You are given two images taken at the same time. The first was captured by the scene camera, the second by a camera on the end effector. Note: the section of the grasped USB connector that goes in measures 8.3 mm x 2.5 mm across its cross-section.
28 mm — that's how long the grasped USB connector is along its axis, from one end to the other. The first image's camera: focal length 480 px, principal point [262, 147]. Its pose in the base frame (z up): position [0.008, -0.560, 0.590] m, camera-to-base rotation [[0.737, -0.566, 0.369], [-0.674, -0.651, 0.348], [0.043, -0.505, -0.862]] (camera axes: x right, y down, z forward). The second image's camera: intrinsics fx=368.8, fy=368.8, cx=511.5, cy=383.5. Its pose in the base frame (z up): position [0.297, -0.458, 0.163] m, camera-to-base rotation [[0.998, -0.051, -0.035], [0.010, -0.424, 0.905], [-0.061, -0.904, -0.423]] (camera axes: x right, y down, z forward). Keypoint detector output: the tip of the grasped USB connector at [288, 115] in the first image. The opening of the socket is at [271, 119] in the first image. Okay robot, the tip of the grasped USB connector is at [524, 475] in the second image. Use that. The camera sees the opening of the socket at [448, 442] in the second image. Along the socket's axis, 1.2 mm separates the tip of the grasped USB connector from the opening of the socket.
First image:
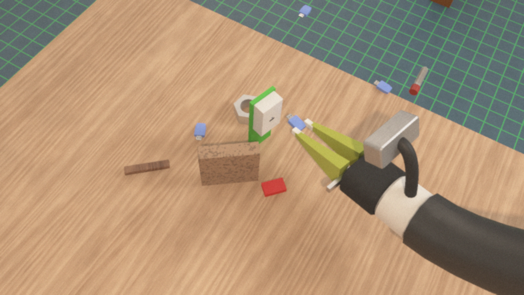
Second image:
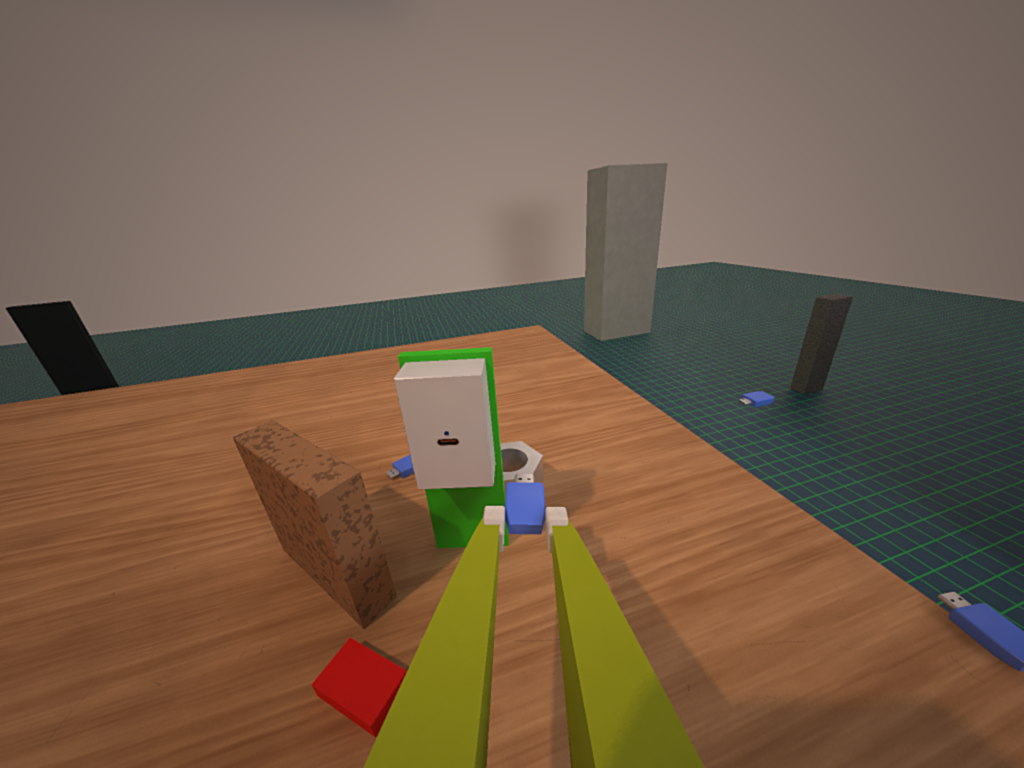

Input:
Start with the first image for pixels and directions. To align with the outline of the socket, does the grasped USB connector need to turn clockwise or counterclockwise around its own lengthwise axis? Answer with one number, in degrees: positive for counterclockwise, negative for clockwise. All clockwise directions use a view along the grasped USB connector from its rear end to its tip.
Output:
4
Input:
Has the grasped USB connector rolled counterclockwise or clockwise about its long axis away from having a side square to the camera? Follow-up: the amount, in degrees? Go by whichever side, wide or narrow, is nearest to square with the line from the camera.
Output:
Unclear from this view: somewhere between 50 deg clockwise and 24 deg counterclockwise. A closer look or another angle would help.
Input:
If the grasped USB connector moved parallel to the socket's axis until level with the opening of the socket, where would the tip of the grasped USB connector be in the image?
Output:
[287, 114]
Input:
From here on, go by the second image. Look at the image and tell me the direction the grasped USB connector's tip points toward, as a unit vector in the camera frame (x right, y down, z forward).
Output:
[0.02, -0.49, 0.87]
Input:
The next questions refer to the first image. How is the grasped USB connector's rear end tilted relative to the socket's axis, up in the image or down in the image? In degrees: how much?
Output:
Down, 2 deg
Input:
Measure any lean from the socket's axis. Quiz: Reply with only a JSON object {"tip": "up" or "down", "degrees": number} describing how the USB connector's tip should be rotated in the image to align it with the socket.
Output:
{"tip": "down", "degrees": 2}
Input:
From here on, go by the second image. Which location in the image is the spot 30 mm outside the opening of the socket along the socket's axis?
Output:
[433, 492]
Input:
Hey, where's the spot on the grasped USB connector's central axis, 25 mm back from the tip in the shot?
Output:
[525, 523]
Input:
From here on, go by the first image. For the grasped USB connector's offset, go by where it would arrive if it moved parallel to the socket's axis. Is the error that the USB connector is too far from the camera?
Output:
Yes
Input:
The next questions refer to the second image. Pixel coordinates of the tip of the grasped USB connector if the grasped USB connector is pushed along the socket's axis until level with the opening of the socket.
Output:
[524, 473]
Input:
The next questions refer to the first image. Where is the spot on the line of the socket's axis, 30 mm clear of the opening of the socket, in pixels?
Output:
[288, 134]
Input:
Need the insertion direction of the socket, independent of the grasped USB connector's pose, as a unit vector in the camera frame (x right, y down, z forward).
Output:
[-0.67, -0.65, 0.35]
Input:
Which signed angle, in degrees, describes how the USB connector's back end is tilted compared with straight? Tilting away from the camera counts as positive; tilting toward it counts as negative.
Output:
+3°
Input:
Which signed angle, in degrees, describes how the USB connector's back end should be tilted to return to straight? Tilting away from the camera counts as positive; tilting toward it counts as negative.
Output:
-3°
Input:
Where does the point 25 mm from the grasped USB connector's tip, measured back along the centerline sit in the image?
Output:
[301, 127]
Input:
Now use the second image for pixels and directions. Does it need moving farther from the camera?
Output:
No.
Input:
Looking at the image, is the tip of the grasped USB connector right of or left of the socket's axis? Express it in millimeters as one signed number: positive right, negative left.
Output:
33.3
